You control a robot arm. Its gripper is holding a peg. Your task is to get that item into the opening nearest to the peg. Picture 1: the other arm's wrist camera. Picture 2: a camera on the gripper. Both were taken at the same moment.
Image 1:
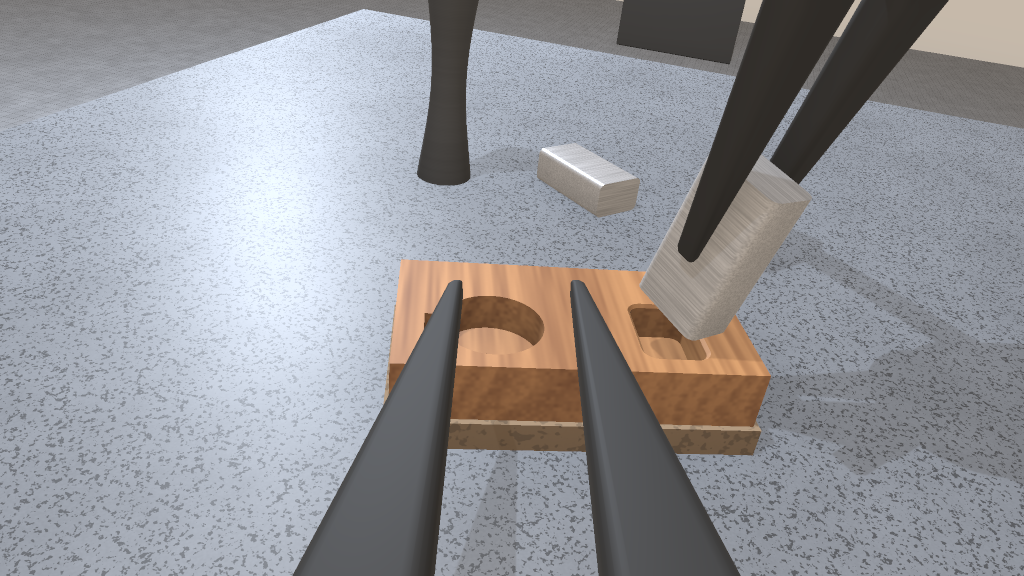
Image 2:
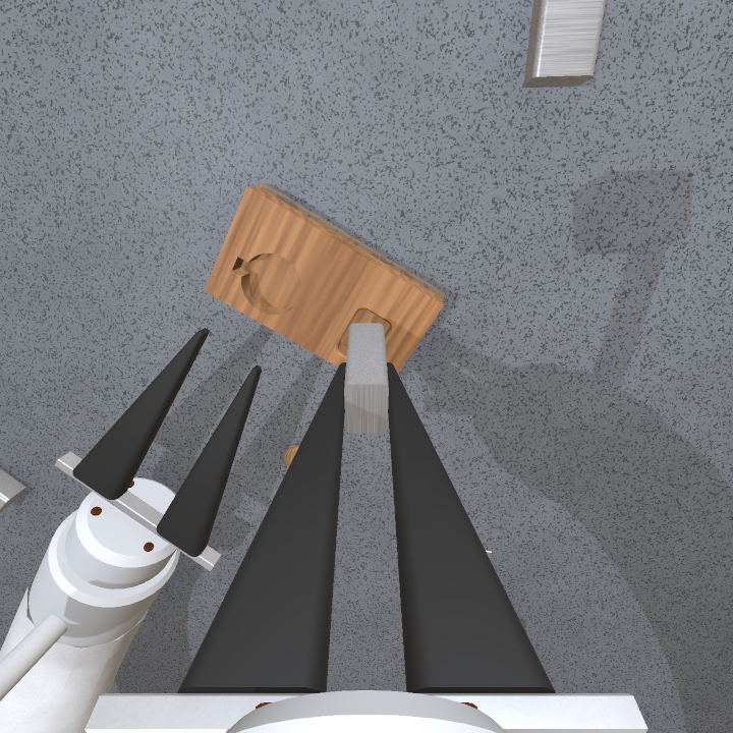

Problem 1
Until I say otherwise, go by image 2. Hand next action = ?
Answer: Tilt the peg's rear end 8° left and 11° closer to the camera, pivoting on its tip. Turn it 29° clockwise, as seen from its rear end. Shift the peg 2 mm left. Then slide it straight in.
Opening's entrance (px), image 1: (667, 330)
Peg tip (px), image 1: (681, 307)
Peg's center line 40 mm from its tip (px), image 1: (747, 196)
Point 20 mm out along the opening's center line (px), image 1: (682, 273)
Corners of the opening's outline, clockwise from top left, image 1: (628, 304), (685, 307), (710, 358), (647, 356)
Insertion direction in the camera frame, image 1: [-0.10, 0.85, 0.52]
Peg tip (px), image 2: (366, 345)
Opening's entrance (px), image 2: (363, 338)
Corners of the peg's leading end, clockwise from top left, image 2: (348, 323), (384, 323), (383, 367), (349, 367)
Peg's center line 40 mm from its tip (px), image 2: (366, 397)
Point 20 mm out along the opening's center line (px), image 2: (359, 351)
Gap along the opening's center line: 8 mm
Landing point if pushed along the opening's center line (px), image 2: (367, 340)
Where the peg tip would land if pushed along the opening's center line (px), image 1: (675, 330)
